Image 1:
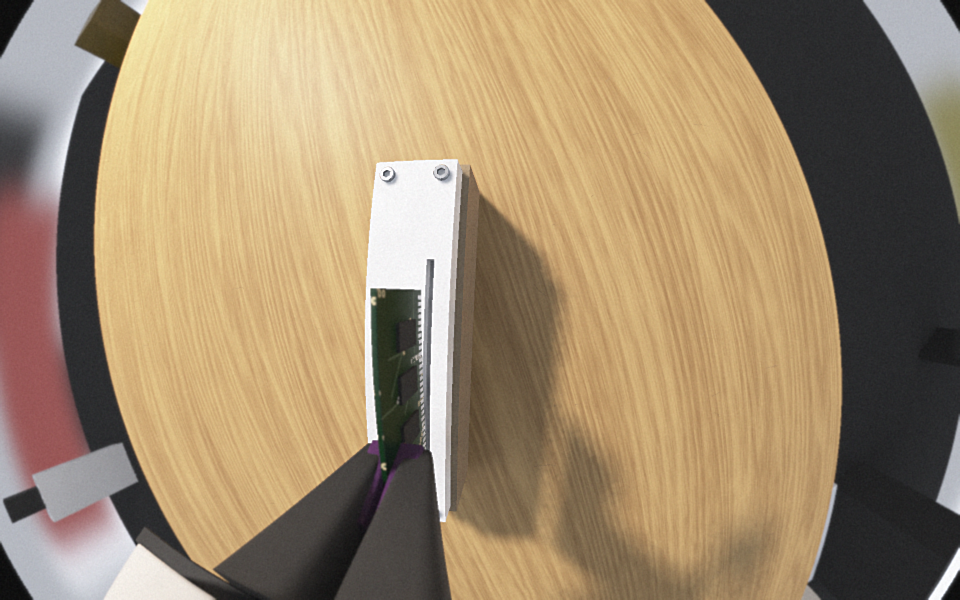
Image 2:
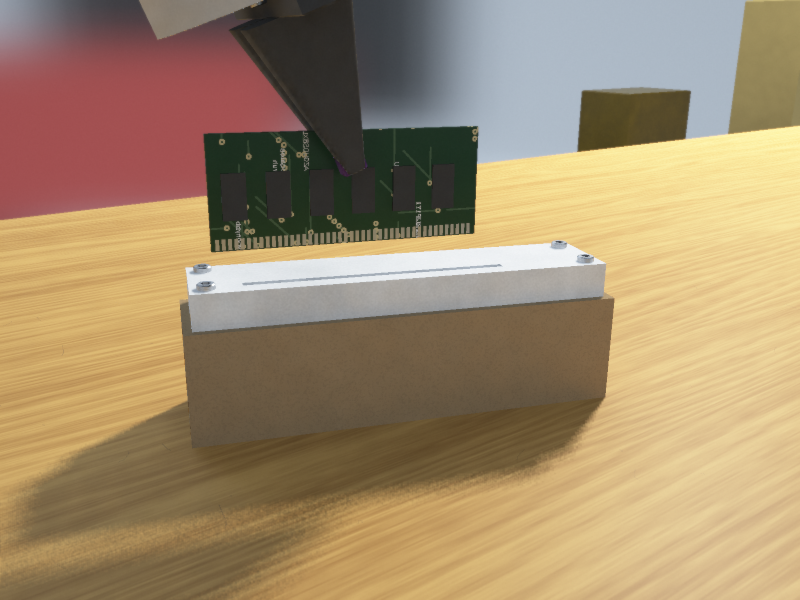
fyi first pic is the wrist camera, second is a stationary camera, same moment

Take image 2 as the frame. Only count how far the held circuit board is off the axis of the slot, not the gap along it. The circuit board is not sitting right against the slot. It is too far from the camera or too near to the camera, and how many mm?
Too near to the camera, by 4.3 mm.
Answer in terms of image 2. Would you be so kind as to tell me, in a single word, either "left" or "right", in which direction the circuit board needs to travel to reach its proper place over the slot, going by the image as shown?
right
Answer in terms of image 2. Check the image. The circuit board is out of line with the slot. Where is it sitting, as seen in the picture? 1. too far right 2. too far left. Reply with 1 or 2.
2
